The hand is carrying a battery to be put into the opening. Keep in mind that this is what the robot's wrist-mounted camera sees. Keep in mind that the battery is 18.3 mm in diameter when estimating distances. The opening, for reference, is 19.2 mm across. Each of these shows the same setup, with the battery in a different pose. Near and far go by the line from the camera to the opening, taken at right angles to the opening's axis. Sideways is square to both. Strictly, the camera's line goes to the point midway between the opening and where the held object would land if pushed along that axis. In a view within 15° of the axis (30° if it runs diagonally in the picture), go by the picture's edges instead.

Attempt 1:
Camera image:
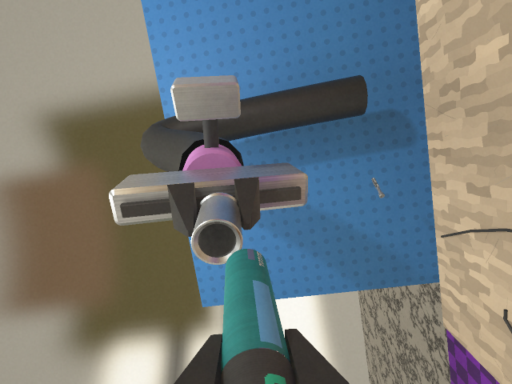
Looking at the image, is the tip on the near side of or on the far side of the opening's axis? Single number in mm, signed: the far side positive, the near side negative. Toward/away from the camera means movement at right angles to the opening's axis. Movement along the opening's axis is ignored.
+3.1
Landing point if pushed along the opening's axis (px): (244, 247)
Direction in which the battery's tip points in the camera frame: [-0.09, -0.27, 0.96]

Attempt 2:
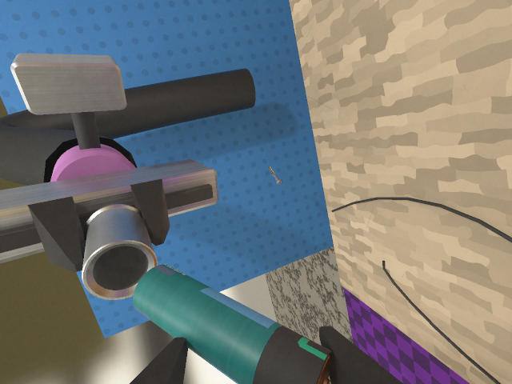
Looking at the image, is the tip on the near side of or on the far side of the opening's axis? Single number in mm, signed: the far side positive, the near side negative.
+5.3
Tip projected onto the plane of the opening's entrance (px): (151, 274)
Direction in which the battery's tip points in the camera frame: [-0.84, -0.20, 0.51]

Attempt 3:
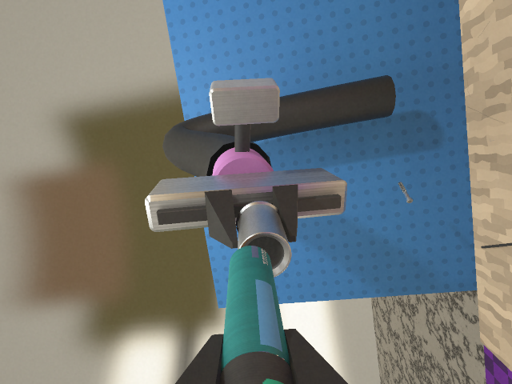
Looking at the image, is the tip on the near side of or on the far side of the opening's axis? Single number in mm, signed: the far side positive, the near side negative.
-1.7
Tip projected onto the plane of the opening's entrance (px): (249, 255)
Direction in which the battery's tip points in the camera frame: [-0.05, -0.31, 0.95]

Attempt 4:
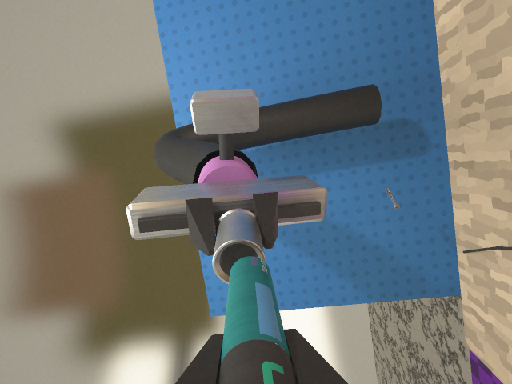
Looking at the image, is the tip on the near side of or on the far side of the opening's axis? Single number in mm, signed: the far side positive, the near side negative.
+0.7
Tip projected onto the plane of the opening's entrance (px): (249, 264)
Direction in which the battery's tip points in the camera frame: [-0.05, -0.16, 0.99]

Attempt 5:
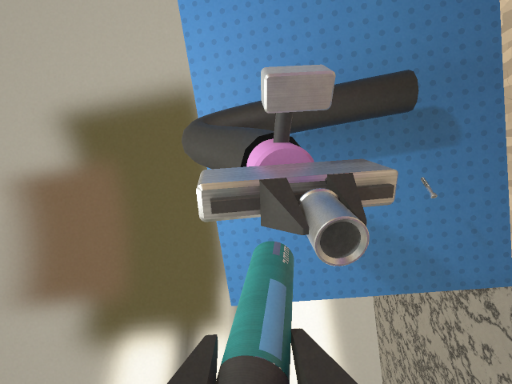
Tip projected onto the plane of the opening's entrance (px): (271, 252)
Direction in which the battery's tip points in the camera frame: [0.16, -0.37, 0.91]

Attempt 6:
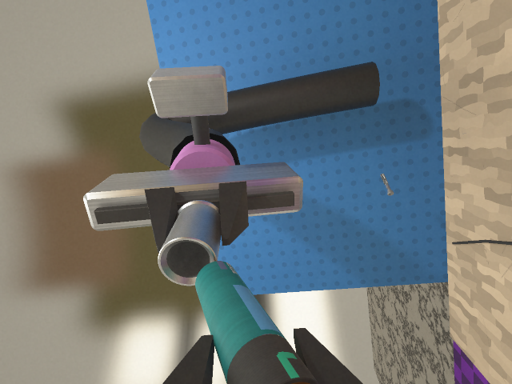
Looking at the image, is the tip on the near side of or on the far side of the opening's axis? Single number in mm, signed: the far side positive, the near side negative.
+3.9
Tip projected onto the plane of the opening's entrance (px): (216, 275)
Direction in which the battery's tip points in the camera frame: [-0.37, -0.12, 0.92]

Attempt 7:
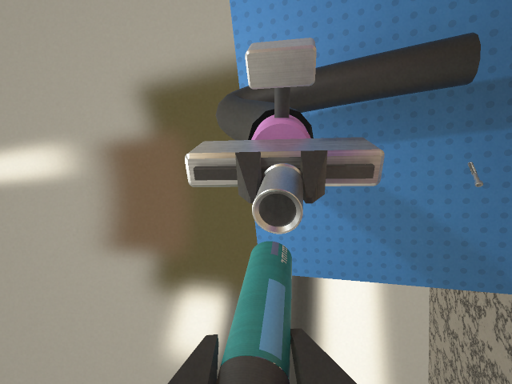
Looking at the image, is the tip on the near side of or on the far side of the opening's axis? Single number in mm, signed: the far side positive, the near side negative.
+10.7
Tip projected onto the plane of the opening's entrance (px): (276, 230)
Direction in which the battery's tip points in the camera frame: [0.14, -0.37, 0.92]

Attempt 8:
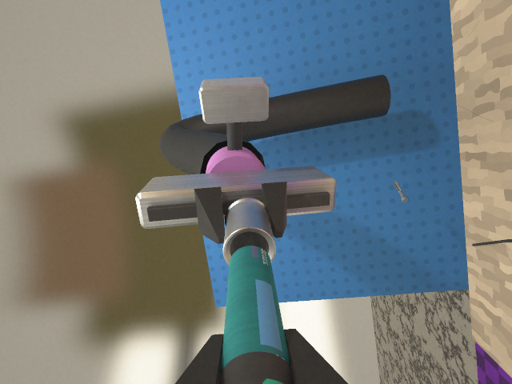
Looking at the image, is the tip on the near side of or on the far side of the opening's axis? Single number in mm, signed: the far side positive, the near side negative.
0.0
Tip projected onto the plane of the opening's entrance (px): (249, 251)
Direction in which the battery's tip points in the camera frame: [-0.05, -0.31, 0.95]
